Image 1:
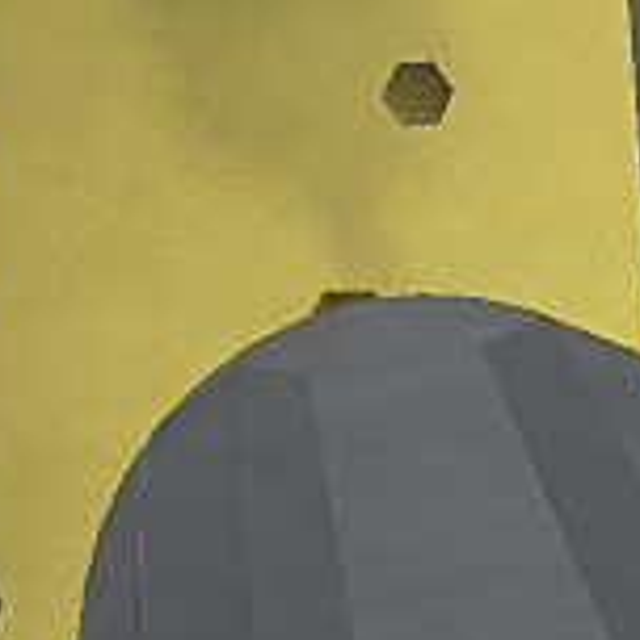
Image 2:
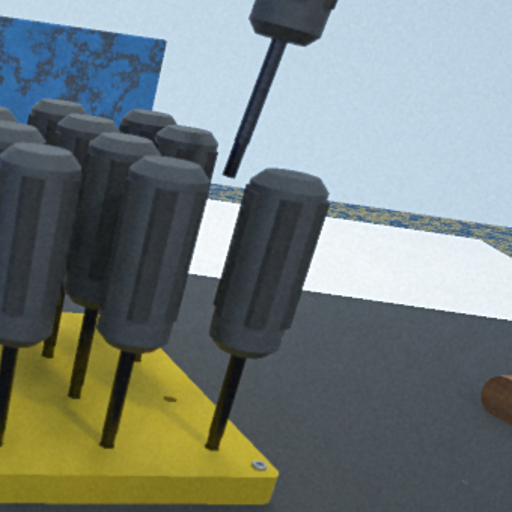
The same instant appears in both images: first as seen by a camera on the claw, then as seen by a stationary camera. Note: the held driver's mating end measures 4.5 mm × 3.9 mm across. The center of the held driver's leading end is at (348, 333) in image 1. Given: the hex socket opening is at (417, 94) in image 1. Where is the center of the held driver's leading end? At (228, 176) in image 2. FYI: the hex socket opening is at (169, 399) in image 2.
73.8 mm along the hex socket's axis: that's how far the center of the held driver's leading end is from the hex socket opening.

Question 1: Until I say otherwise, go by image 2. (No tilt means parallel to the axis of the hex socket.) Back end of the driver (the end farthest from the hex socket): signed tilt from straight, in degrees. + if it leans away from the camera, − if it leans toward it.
3°
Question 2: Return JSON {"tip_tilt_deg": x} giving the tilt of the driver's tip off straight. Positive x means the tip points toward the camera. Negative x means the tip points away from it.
{"tip_tilt_deg": 3}
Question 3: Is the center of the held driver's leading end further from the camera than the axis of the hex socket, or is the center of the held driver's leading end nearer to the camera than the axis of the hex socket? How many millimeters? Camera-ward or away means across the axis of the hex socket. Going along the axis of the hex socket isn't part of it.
0.0 mm
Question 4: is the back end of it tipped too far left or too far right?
right
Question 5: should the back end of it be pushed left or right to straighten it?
left
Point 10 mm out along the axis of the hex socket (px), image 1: (411, 115)
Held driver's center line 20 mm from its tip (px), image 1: (377, 450)
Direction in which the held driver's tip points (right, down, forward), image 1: [-0.12, 0.01, 0.99]
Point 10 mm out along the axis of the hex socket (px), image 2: (176, 372)
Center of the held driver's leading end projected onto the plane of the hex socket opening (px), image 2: (170, 399)
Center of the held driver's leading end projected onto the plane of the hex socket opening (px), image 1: (418, 94)
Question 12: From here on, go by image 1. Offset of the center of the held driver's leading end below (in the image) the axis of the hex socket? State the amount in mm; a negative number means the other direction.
+0.1
